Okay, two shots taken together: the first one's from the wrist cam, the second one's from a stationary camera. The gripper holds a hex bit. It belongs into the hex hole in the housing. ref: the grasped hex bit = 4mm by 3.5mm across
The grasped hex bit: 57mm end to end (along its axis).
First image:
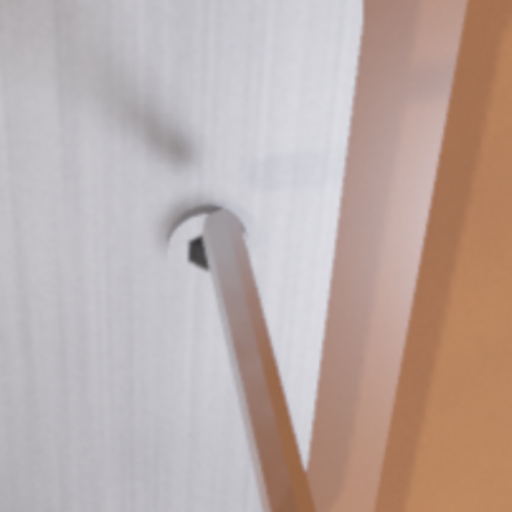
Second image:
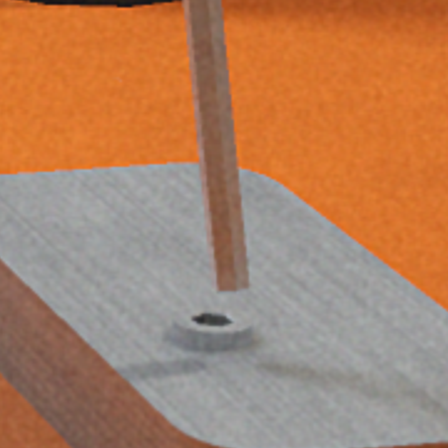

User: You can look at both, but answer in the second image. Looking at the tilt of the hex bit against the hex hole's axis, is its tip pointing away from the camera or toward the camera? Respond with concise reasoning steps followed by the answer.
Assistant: If it were straight, the hex bit would be seen about 71° from end-on
It's seen about 78° from end-on
Its back end leans 78 - 71 = 7° away from the camera, so its tip points toward the camera
=> Toward

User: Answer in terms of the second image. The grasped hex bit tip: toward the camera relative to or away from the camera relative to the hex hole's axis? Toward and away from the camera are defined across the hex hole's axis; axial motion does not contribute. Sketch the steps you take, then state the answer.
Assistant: The second image: tip at x=231, y=289, hex hole at x=212, y=318
The first image: tip at x=220, y=223, hex hole at x=208, y=251
Let g be the gap along the axis, d the offset away from the second image's camera, and s the offset to the right in the second image
s ≈ 1.7 mm
In the second image it looks 3.1 mm out along the axis: 0.94 g + 0.34 d = 3.1
In the first image it looks -2.5 mm out along the axis: 0.47 g + 0.75 d - 0.46 s = -2.5
Solving: g = 5.3 mm, d = -5.6 mm
=> Toward

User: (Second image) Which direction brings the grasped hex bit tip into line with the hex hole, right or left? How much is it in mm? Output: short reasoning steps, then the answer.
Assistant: Tip at x=231, y=289, hex hole at x=212, y=318
Gap along the axis ≈ 5.3 mm
Pushed straight in, it lands at x=228, y=338
Its miss has a component of 16.9 px right
Scale that way ≈ 9.7 px/mm
Offset = 16.9 / 9.7 = 1.7 mm
=> Left, 1.7 mm

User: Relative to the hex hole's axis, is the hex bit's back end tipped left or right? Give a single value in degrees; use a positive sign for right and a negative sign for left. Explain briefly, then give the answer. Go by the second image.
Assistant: Tip at x=231, y=289
20 mm back along its center line: x=212, y=100
If it were straight, that would be at x=242, y=105
The difference has a component of 30.4 px left
At about 9.89 px/mm, that's 30.4 / 9.89 = 3.1 mm
Its back end leans asin(3.1 / 20) = 9° that way, so its tip points right
=> -9
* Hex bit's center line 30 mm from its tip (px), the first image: x=274, y=451
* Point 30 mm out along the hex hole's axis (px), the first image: x=226, y=423
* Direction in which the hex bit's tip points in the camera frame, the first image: [-0.09, -0.76, 0.65]
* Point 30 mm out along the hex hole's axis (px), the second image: x=228, y=45
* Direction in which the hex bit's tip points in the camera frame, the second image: [0.12, 0.98, 0.13]
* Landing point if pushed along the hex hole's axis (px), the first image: x=216, y=199

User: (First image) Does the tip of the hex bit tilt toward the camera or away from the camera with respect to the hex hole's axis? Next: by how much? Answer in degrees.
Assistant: Toward, 10 deg
